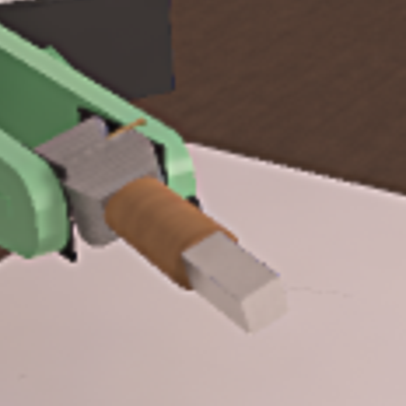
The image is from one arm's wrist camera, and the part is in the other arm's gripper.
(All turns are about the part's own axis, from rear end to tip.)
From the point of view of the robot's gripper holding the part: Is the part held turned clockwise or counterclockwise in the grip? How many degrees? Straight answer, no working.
clockwise, 17 degrees
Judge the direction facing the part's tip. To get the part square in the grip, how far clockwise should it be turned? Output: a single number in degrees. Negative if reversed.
17
